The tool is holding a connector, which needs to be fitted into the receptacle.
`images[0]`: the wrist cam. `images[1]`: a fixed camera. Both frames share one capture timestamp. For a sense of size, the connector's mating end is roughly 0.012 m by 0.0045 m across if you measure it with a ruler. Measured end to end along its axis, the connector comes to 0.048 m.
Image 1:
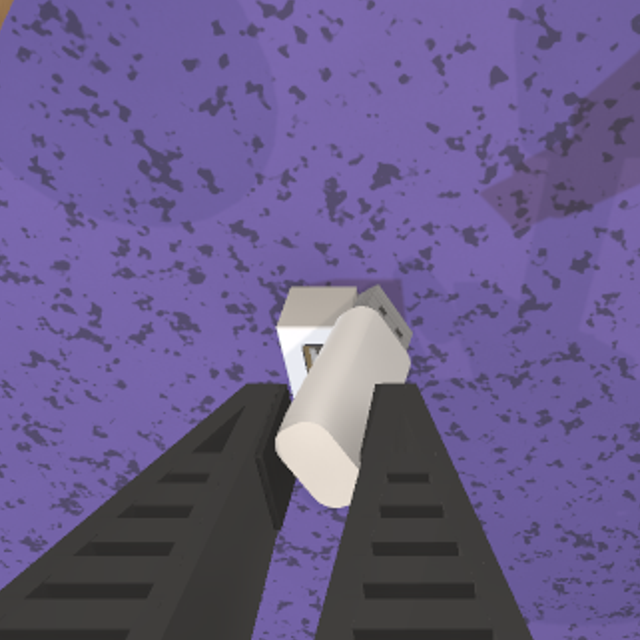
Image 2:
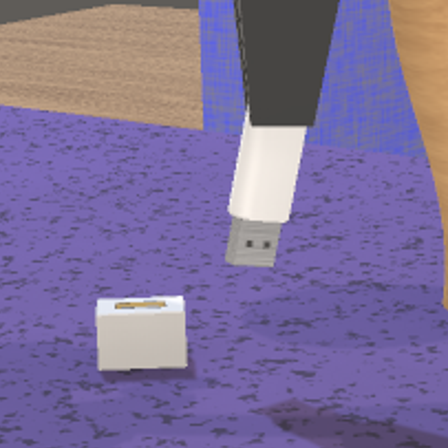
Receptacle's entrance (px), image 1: [318, 366]
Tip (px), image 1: [386, 313]
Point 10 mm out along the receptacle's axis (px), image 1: [310, 398]
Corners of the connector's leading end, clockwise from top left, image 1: [359, 294], [378, 283], [413, 332], [394, 342]
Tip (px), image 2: [248, 264]
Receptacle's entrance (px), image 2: [140, 305]
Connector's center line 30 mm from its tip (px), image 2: [271, 146]
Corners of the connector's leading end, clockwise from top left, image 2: [223, 260], [263, 262], [273, 267], [233, 265]
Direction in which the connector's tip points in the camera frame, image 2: [-0.16, 0.97, 0.20]
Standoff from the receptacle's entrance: 15 mm
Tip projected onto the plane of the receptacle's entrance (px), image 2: [250, 321]
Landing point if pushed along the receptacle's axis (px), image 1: [395, 268]
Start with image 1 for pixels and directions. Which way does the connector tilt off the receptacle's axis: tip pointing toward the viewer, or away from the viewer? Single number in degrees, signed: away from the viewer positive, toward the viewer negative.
+11
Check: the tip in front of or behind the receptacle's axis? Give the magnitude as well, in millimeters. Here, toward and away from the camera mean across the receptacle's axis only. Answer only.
In front, 32 mm
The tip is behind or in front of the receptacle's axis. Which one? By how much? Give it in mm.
In front, 32 mm
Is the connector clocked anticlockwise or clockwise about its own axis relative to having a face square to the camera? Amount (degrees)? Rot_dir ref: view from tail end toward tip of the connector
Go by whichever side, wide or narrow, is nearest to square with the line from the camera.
Clockwise, 35°
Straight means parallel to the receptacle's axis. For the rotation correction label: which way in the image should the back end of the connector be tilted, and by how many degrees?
Right, 6°
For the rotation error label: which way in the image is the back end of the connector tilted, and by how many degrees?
Left, 6°
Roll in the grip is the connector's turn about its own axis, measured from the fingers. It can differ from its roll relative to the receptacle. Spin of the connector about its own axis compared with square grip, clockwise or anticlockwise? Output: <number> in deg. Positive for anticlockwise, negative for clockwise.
+30
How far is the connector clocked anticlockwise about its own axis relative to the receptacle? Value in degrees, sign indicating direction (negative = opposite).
+31
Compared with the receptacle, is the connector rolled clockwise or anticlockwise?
Anticlockwise
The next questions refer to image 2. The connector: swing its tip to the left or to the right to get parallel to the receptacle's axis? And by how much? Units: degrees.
Right, 13°
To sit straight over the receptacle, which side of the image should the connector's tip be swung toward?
Right
